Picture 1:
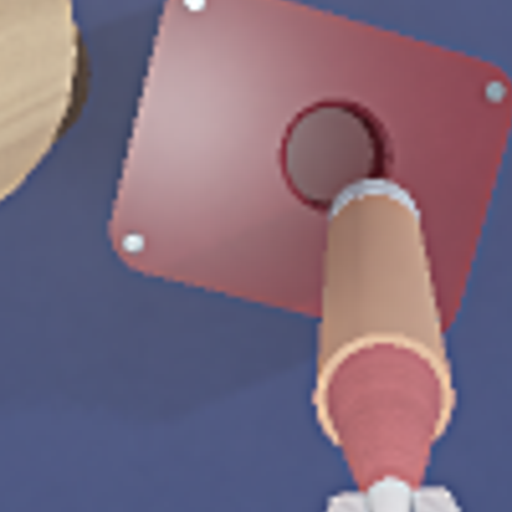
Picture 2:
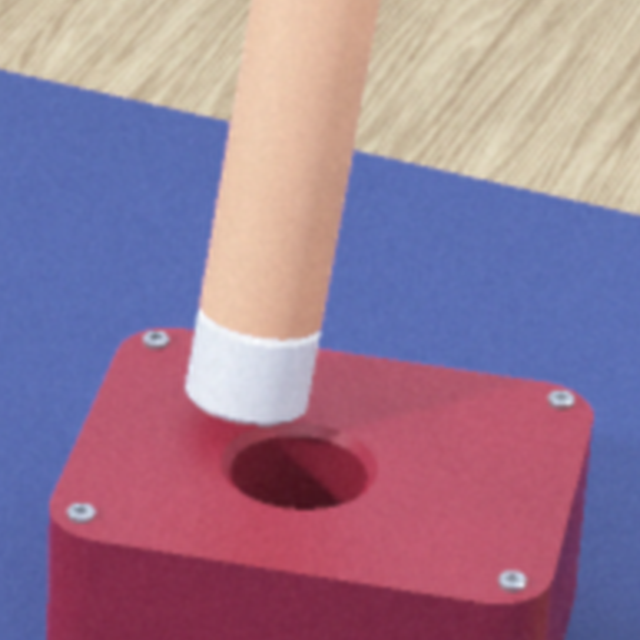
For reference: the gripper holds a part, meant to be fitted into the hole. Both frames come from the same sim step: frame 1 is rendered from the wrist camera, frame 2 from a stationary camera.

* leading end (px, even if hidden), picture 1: (373, 222)
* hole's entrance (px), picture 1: (336, 157)
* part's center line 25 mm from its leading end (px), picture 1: (375, 253)
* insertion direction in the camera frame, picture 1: [-0.17, -0.18, 0.97]
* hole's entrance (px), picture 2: (299, 465)
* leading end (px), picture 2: (245, 402)
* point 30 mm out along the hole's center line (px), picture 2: (308, 298)
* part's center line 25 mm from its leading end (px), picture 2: (271, 254)
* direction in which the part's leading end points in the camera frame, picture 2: [-0.13, 0.92, 0.36]
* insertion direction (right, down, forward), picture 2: [-0.01, 0.86, 0.51]
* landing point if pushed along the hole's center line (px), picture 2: (244, 416)
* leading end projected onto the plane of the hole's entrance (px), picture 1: (371, 221)
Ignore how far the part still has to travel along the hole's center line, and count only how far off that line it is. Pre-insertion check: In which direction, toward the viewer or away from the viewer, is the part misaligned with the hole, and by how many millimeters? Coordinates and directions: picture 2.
Away from the viewer, 12.7 mm
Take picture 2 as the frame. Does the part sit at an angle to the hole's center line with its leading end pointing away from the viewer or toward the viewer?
toward
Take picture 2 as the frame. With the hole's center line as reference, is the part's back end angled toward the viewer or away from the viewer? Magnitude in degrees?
9.8 deg away
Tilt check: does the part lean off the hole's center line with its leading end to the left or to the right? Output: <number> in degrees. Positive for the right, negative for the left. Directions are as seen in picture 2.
-6.5
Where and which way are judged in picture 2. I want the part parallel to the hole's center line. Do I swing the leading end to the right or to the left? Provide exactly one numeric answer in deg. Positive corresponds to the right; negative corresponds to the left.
6.5
